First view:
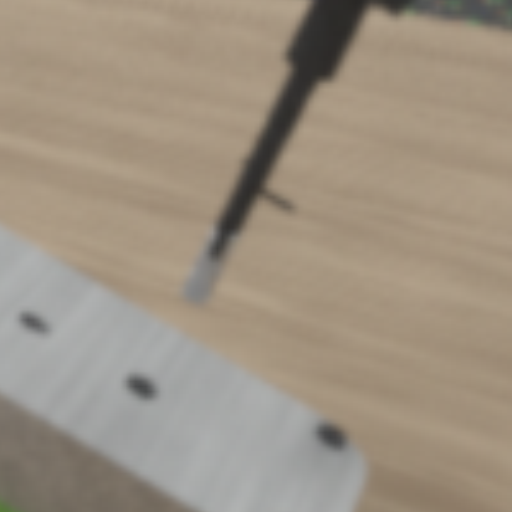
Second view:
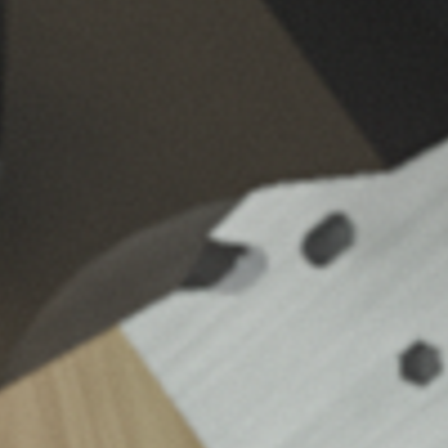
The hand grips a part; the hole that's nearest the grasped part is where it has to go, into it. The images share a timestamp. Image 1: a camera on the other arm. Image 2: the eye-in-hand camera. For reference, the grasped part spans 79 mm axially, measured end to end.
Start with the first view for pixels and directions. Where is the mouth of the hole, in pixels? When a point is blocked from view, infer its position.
x=142, y=386

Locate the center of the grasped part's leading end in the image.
x=195, y=294

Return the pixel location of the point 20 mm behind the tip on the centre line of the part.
x=268, y=147

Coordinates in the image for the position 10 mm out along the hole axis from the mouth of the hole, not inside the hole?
x=182, y=315

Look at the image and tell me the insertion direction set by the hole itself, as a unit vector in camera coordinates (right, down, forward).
[-0.45, 0.85, 0.26]

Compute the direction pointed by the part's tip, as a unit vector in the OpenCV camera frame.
[-0.40, 0.86, 0.32]

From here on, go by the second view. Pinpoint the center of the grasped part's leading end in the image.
x=244, y=269

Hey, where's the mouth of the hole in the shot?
x=327, y=240

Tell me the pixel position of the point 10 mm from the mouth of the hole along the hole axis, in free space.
x=286, y=237

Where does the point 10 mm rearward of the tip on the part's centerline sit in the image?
x=206, y=266

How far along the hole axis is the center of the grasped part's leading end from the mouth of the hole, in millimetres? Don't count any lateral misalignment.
11.4 mm

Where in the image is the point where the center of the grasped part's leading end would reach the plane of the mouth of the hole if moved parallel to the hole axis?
x=292, y=271

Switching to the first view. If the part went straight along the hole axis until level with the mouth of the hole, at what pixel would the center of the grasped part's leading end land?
x=149, y=374

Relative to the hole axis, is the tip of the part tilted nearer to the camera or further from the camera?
Further

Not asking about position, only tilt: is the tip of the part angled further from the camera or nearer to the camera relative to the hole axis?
Further

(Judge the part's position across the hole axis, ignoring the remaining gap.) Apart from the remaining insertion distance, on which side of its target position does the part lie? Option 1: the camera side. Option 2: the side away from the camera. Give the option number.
2

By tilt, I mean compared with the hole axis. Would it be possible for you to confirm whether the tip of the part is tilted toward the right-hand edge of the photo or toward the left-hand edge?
It is tilted toward the right-hand edge.

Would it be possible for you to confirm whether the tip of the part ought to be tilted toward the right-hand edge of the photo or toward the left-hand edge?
It ought to be tilted toward the left-hand edge.

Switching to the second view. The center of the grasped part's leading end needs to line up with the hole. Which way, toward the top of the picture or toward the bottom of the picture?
Up

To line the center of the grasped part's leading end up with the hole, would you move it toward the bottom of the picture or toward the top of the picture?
Up
